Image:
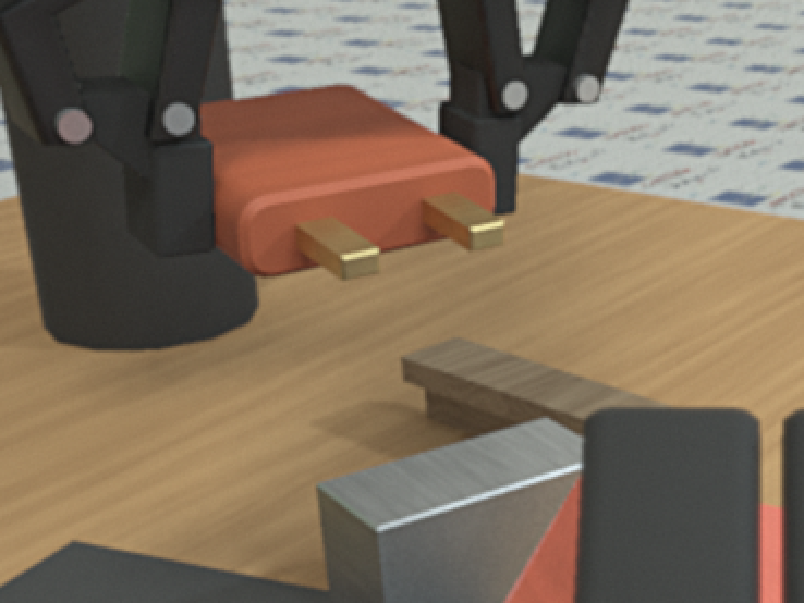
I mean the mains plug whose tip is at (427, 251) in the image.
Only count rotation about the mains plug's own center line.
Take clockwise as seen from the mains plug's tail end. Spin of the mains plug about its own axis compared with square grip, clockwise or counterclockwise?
Clockwise
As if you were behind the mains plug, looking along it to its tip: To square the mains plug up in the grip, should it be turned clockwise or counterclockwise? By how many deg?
Counterclockwise, 5°
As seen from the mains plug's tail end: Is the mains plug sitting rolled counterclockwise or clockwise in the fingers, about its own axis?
Clockwise
